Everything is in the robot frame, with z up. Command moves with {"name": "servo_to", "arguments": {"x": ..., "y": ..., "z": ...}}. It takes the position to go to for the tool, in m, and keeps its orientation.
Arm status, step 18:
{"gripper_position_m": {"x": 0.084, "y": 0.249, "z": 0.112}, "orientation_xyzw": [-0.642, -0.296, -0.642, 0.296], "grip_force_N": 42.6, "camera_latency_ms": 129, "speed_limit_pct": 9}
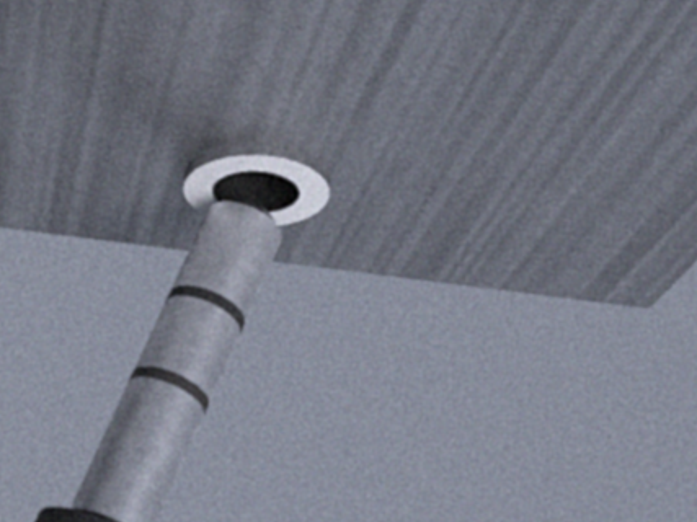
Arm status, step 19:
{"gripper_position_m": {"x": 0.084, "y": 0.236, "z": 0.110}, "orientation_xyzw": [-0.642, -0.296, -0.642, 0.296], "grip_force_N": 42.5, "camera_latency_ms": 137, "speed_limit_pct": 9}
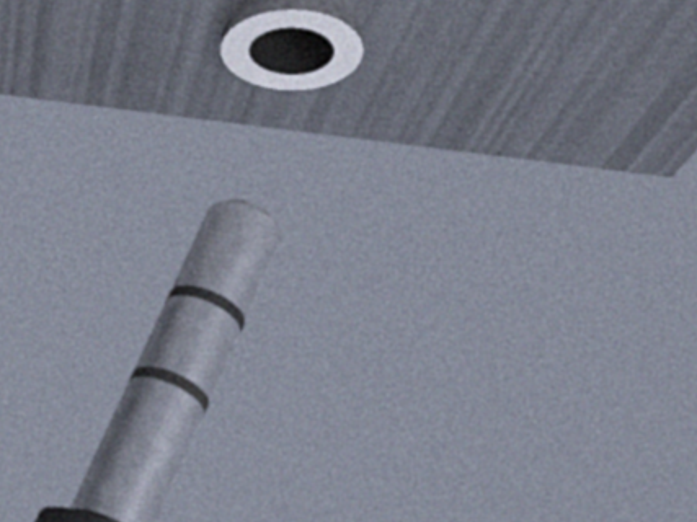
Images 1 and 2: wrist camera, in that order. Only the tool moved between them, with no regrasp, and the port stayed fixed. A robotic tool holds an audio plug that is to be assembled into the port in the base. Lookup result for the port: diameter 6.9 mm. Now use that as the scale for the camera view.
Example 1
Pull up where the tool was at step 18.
{"x": 0.084, "y": 0.249, "z": 0.112}
